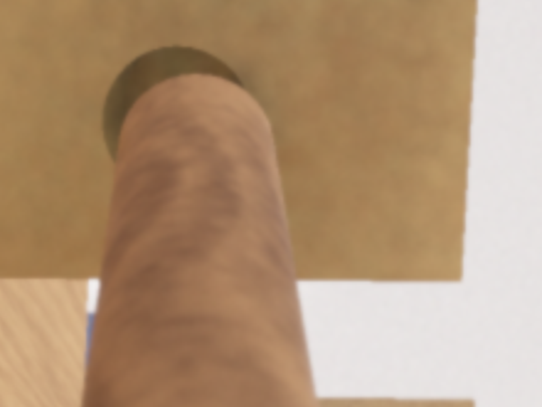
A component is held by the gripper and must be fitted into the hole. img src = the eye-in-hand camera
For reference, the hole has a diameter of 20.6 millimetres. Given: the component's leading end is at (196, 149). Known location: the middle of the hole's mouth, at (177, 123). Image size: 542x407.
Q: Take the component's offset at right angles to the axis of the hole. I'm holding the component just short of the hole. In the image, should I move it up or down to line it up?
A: up
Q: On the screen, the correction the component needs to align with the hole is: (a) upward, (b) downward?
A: (a) upward
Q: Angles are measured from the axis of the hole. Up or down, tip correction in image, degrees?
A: Down 13°
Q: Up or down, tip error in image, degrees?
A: Up 13°
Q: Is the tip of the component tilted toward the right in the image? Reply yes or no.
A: no
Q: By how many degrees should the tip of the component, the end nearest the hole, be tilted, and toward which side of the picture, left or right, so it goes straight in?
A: 3° to the right
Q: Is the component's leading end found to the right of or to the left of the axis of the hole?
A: right
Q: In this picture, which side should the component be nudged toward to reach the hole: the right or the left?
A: It should be nudged toward the left.
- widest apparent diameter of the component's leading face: 154 px
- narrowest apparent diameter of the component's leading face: 145 px
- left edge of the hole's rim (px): (102, 123)
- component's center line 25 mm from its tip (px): (197, 228)
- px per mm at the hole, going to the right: 7.4
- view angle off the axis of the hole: 8°
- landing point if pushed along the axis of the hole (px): (199, 142)
